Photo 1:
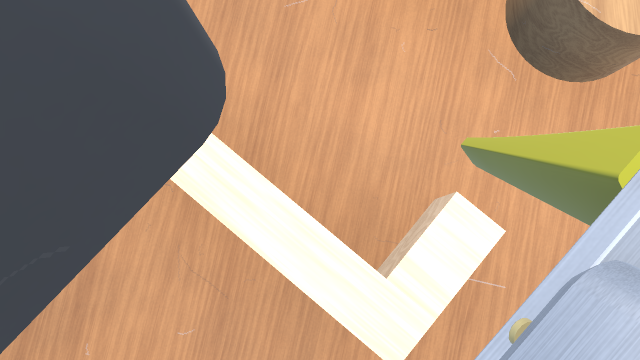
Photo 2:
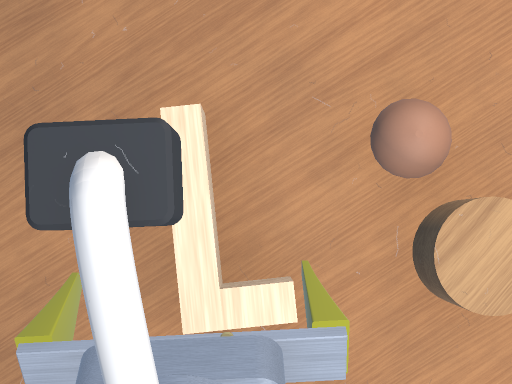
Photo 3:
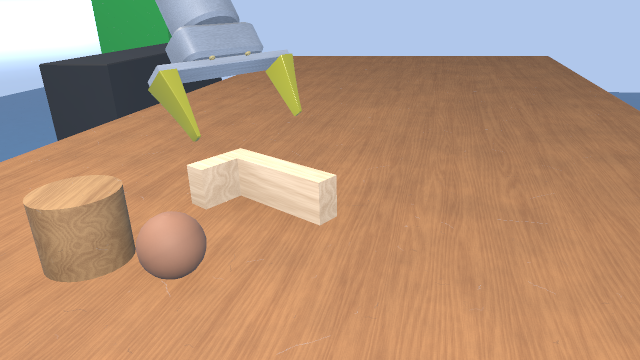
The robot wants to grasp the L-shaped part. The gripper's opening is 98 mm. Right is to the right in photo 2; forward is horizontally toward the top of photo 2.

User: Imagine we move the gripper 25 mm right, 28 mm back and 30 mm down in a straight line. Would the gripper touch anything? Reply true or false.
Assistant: false
